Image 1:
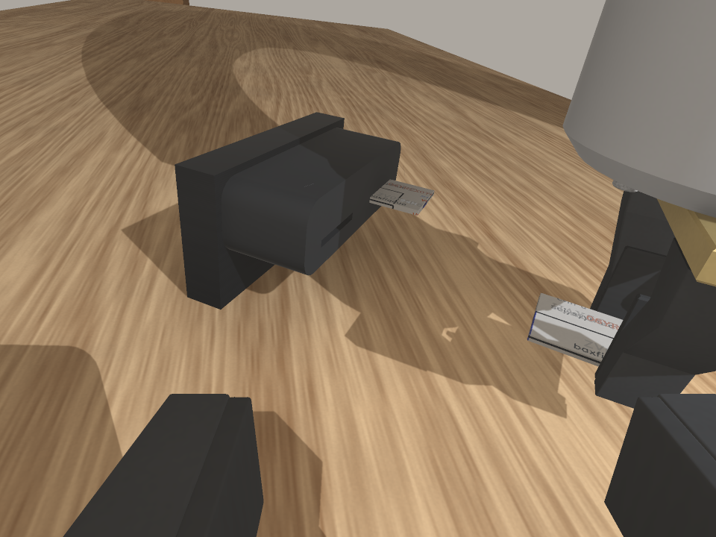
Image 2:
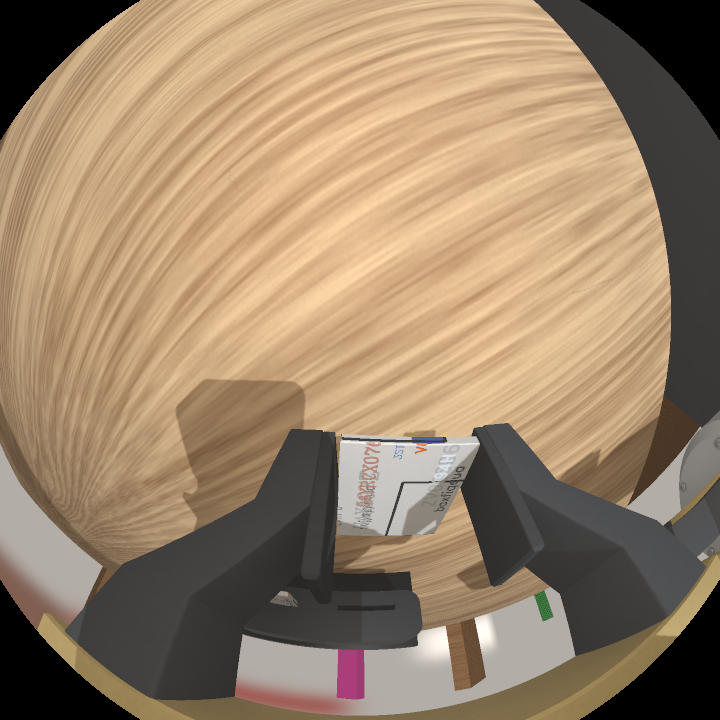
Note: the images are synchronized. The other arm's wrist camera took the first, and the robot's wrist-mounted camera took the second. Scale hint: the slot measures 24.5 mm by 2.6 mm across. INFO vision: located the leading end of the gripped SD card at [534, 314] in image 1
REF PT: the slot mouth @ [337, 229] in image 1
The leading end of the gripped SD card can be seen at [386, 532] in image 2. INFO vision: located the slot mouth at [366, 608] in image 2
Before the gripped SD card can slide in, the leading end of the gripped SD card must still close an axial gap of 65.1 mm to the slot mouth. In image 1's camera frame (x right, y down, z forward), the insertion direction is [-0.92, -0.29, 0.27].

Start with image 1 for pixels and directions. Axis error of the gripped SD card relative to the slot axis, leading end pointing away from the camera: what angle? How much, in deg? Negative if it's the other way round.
4

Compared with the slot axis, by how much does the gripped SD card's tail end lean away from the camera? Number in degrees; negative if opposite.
-4

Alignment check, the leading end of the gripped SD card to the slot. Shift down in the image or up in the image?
Up

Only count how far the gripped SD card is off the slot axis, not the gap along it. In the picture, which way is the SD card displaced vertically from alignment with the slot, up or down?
Down

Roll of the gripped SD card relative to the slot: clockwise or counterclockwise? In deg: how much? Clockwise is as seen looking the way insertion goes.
0 deg
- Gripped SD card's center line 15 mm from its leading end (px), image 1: [588, 333]
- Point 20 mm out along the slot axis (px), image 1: [395, 246]
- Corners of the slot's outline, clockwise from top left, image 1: [321, 240], [352, 212], [352, 219], [320, 247]
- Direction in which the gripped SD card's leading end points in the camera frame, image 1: [-0.89, -0.32, 0.33]
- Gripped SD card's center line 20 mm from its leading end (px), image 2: [401, 485]
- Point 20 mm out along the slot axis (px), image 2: [367, 598]
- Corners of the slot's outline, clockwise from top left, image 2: [337, 605], [395, 604], [395, 609], [337, 610]
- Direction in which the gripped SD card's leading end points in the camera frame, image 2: [-0.07, 0.91, 0.42]
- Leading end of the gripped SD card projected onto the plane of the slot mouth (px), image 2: [374, 594]
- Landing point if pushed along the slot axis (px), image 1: [331, 251]
